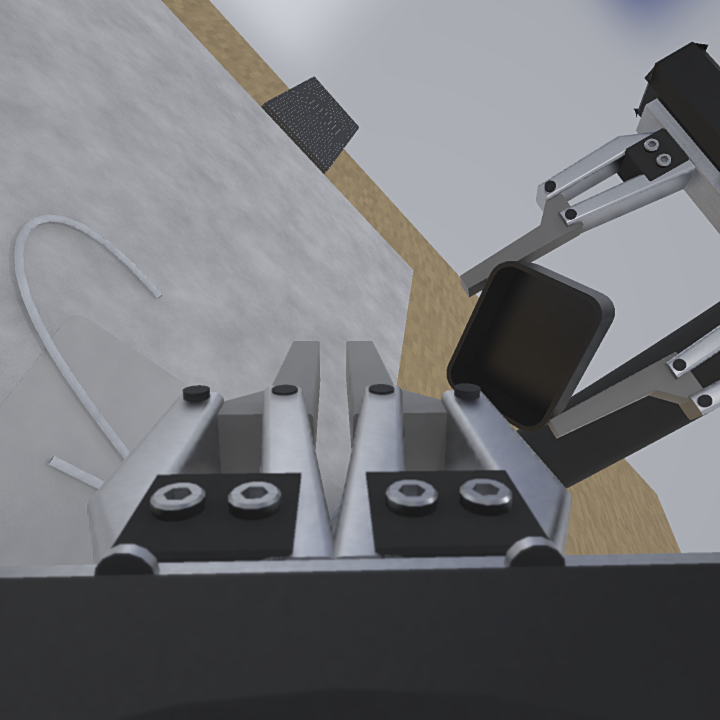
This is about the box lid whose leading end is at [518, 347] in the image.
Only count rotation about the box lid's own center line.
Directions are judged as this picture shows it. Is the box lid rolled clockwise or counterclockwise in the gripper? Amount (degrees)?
counterclockwise, 29°
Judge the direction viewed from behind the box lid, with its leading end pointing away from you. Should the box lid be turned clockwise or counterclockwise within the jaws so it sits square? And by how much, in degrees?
counterclockwise, 29°
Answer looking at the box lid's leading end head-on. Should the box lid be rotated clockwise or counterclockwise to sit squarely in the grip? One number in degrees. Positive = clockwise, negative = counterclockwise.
29
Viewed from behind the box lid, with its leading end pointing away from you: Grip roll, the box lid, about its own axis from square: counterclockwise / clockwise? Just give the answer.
clockwise
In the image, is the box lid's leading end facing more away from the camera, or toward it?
toward
